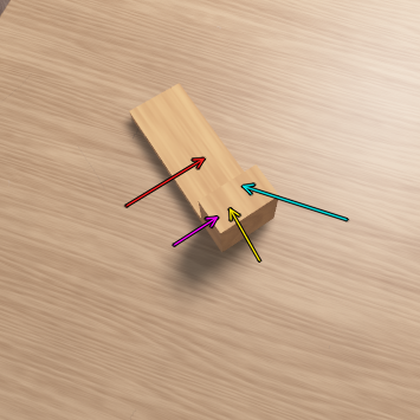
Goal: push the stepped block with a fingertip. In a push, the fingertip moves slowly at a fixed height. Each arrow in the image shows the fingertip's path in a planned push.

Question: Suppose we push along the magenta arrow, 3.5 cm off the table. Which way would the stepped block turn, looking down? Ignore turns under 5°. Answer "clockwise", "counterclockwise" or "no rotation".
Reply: counterclockwise
